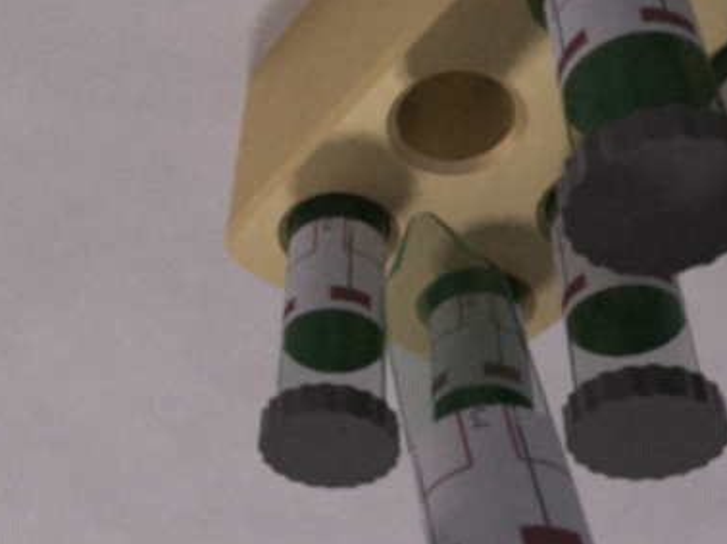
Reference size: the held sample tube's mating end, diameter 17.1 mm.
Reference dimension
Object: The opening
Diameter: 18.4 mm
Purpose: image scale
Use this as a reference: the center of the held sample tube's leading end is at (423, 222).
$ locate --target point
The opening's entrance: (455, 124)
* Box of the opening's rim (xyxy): [396, 77, 516, 168]
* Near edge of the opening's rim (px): (454, 77)
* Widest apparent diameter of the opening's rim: 120 px
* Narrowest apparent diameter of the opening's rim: 90 px
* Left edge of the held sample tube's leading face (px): (408, 225)
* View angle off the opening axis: 40°
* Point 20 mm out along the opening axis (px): (460, 212)
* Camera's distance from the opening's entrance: 17.6 cm
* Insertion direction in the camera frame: [0.14, -0.75, 0.65]
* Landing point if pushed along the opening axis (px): (420, 121)
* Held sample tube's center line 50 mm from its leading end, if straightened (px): (431, 530)
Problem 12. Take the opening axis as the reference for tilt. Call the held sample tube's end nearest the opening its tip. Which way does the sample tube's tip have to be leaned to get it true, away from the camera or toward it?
Toward
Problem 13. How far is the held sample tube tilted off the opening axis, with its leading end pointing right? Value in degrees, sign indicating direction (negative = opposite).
-9
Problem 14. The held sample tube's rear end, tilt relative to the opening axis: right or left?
Right
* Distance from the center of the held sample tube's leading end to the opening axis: 5.5 mm
